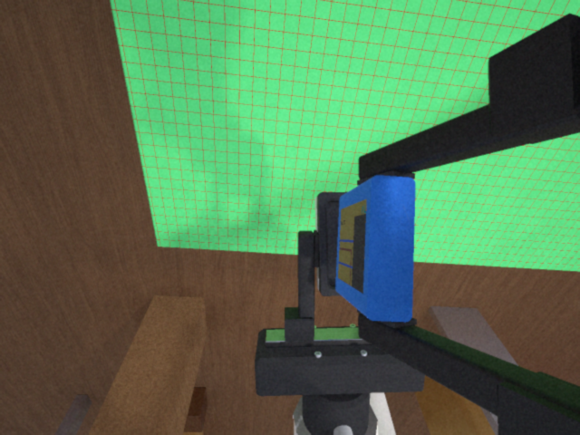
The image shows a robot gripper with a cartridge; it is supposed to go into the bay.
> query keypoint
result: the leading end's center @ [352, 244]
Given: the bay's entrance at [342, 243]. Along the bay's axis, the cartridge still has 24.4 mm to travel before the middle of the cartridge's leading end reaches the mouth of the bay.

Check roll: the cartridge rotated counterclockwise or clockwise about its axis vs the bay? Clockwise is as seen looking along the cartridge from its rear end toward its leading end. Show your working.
Across its leading end, its midline runs from [350, 293] to [354, 195]
Matched to the bay, that would run from [354, 293] to [351, 195]
So it's rolled about 5° clockwise
Answer: clockwise
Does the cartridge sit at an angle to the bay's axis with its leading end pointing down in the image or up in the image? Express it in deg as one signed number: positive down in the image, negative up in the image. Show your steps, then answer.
Leading end at [352, 244]
50 mm back along its center line: [386, 247]
If it were straight, that would be at [380, 248]
The difference has a component of 1.5 px up in the image
At about 2.35 px/mm, that's 1.5 / 2.35 = 0.6 mm
Its rear end leans asin(0.6 / 50) = 1° that way, so its leading end points down in the image
Answer: 1
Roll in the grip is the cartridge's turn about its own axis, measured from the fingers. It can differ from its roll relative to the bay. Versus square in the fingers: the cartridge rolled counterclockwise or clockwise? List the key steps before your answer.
Across its leading end, its midline runs from [350, 293] to [354, 195]
Square in the fingers, that would run from [353, 293] to [352, 195]
So it's rolled about 3° clockwise
Answer: clockwise
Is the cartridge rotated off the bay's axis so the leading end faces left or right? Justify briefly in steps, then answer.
Leading end at [352, 244]
50 mm back along its center line: [386, 247]
If it were straight, that would be at [380, 248]
The difference has a component of 5.6 px right
At about 2.33 px/mm, that's 5.6 / 2.33 = 2.4 mm
Its rear end leans asin(2.4 / 50) = 3° that way, so its leading end points left
Answer: left
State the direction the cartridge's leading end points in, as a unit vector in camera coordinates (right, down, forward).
[-0.06, 0.07, 1.00]
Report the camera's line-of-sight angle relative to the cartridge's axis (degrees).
16 degrees
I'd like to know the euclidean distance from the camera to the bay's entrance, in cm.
19.8 cm
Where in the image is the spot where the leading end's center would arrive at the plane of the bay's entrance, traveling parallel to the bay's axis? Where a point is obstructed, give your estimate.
[344, 242]
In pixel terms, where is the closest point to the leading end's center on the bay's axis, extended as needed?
[350, 244]
